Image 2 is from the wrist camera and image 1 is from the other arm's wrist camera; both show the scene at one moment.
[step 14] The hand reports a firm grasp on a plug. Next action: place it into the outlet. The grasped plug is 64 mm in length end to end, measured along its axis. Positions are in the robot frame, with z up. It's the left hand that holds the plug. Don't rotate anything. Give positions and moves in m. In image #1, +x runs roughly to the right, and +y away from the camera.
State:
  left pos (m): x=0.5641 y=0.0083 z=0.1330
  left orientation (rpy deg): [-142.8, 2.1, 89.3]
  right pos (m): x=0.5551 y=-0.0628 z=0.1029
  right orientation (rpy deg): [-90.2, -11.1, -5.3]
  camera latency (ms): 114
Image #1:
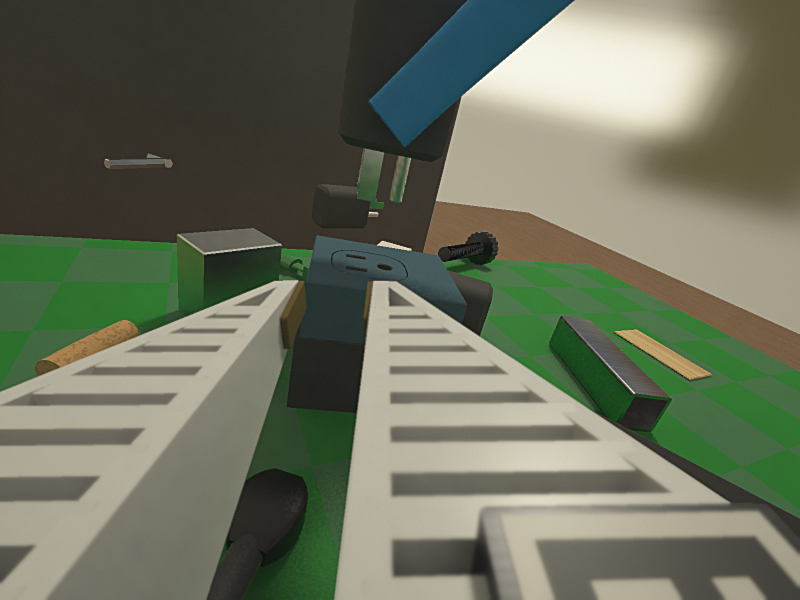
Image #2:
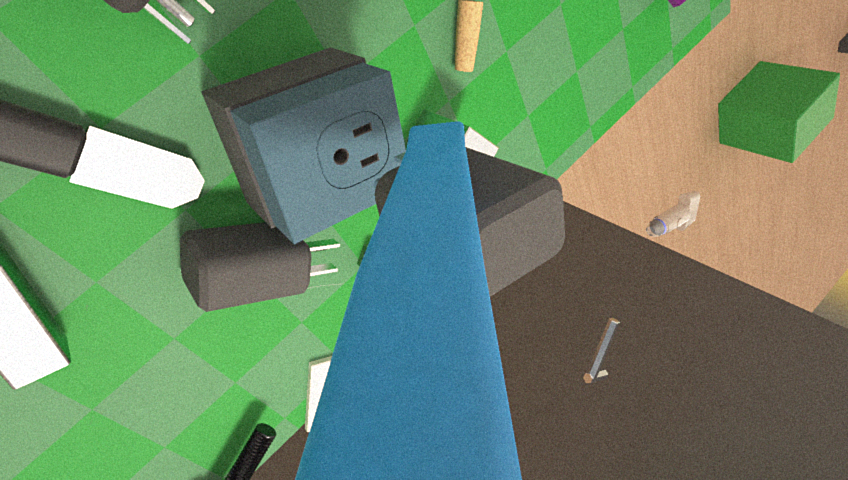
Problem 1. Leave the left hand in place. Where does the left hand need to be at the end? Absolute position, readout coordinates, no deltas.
x=0.5641 y=0.0083 z=0.1330
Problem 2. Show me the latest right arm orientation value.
[-90.2, -11.1, -5.3]
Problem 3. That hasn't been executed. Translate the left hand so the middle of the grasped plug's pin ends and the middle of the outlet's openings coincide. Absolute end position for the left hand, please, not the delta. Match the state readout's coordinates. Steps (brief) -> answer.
Now at x=0.5641 y=0.0083 z=0.1330
Move by x=0.0008 y=-0.0030 z=-0.0249
x: 0.5641 + 0.0008 = 0.5649
y: 0.0083 - 0.0030 = 0.0053
z: 0.1330 - 0.0249 = 0.1081
Answer: x=0.5649 y=0.0053 z=0.1081
